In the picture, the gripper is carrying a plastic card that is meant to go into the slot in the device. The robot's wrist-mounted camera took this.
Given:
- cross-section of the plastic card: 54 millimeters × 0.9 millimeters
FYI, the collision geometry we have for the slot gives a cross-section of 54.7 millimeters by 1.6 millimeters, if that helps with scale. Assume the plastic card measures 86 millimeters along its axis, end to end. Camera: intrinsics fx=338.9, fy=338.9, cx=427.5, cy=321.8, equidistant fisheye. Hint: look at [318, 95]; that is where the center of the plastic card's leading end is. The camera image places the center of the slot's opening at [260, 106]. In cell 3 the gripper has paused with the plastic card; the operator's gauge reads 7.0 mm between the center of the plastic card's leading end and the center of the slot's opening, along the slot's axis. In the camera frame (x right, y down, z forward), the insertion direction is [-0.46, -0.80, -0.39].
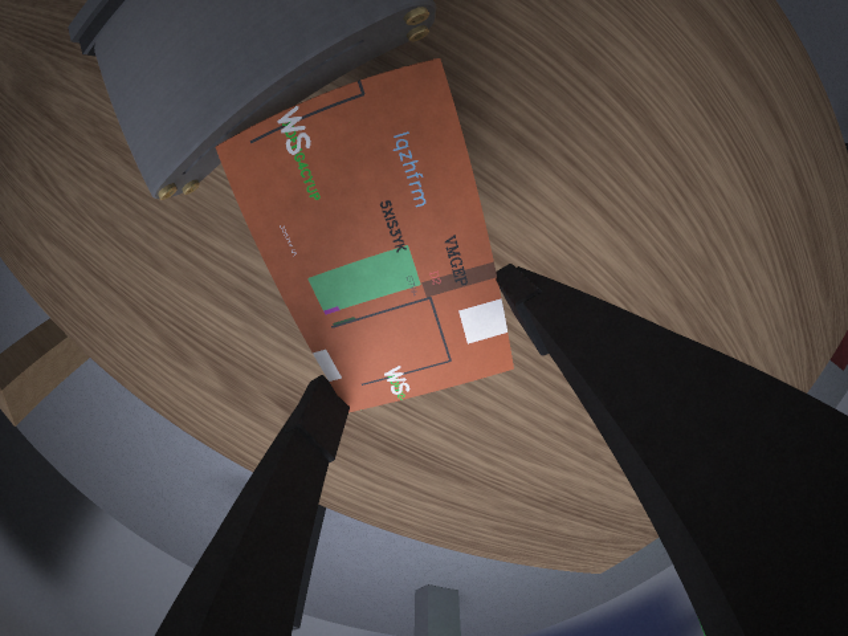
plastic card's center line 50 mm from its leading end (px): [389, 291]
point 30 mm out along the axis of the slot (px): [320, 210]
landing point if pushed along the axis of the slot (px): [304, 72]
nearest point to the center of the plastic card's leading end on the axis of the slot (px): [273, 129]
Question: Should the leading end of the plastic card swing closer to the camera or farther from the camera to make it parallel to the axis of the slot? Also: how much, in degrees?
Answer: farther, 9 degrees
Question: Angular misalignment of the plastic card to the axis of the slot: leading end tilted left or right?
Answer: right
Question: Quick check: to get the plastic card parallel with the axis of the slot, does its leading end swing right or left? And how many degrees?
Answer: left, 9 degrees
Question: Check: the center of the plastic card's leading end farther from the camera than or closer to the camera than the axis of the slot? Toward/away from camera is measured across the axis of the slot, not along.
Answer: closer
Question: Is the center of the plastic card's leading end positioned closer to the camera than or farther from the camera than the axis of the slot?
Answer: closer
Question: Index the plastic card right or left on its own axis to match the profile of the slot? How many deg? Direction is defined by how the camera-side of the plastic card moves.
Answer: left, 2 degrees
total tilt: 13 degrees
